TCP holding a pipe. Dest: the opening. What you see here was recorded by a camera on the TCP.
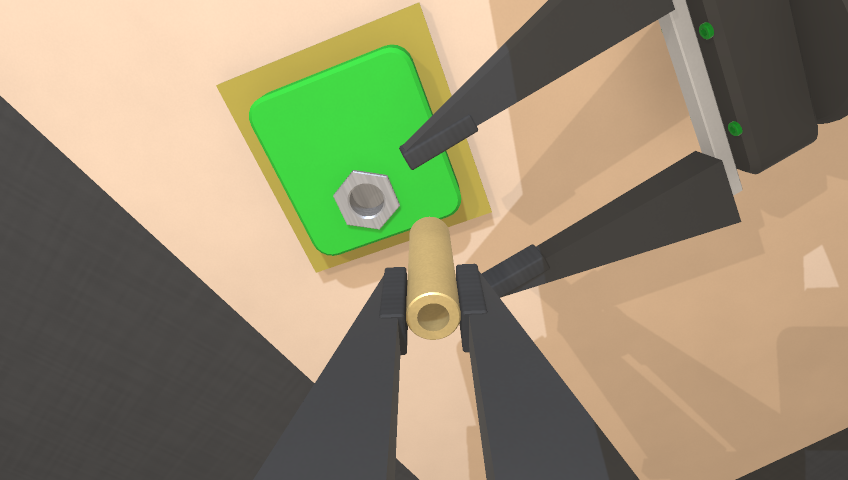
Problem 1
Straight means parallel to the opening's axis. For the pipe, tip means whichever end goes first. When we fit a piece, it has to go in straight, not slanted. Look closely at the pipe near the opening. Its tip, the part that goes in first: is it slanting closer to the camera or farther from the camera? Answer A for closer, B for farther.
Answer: B
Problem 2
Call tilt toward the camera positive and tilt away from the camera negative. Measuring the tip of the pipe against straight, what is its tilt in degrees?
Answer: -3°
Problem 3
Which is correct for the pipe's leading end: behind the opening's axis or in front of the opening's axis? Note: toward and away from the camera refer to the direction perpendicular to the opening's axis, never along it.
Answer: in front
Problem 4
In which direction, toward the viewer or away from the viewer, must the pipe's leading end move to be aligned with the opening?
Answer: away
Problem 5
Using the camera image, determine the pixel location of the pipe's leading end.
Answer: (429, 235)
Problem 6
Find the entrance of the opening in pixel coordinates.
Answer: (366, 201)
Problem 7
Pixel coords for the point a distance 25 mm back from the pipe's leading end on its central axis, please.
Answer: (431, 267)
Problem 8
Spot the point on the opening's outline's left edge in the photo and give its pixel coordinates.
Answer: (349, 199)
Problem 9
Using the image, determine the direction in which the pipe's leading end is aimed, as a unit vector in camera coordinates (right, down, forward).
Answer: [-0.02, -0.39, 0.92]
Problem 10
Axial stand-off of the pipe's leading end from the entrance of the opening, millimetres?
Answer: 40.1 mm
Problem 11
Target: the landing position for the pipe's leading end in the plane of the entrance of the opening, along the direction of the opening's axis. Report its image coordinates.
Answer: (427, 193)
